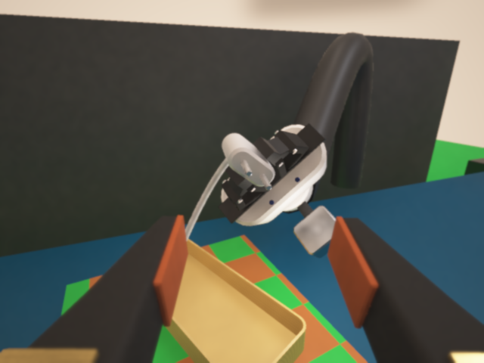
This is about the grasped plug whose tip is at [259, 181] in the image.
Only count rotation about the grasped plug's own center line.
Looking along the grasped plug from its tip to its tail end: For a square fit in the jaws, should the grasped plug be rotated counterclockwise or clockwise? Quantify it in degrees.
7° clockwise
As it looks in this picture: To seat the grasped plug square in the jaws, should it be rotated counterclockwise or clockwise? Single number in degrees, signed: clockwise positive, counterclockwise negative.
7
